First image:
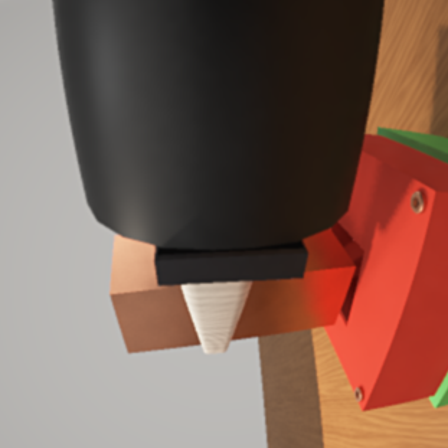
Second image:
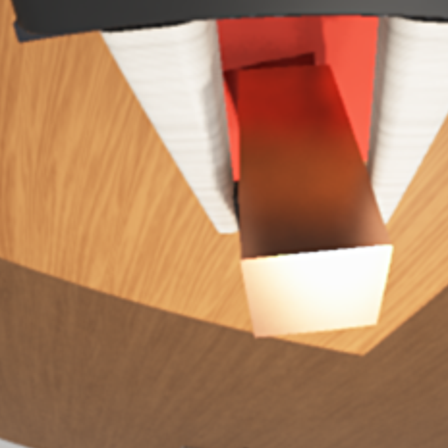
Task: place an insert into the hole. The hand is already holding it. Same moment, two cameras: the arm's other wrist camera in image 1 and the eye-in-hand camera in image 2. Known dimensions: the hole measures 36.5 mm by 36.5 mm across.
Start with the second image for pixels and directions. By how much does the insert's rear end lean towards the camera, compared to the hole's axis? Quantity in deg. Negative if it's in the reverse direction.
1
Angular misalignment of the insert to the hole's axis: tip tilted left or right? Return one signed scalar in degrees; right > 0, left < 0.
-5
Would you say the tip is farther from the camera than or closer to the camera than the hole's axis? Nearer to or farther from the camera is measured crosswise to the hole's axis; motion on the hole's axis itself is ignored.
closer
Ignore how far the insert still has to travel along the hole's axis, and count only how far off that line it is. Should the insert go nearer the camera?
No
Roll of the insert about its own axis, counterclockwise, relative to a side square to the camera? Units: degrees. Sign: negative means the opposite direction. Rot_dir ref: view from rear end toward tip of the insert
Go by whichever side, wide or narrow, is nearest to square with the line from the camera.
-6
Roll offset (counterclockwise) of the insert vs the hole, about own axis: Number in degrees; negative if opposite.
-11
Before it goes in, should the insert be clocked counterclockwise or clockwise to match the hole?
counterclockwise
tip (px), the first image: [329, 270]
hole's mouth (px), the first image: [339, 268]
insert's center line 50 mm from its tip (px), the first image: [218, 283]
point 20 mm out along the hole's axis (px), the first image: [299, 270]
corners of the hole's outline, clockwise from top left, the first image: [331, 216], [363, 252], [346, 324], [321, 280]
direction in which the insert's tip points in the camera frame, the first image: [0.98, -0.11, 0.13]
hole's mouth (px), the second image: [277, 101]
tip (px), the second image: [285, 105]
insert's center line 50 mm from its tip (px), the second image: [299, 189]
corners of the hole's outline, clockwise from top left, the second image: [222, 72], [313, 54], [328, 129], [246, 143]
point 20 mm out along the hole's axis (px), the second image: [275, 129]
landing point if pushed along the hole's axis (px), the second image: [285, 96]
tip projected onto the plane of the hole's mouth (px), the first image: [343, 270]
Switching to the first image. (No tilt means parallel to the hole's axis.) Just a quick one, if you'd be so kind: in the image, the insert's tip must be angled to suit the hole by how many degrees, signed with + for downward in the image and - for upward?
+3°
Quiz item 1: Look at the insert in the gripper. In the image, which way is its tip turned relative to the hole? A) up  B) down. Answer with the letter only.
A
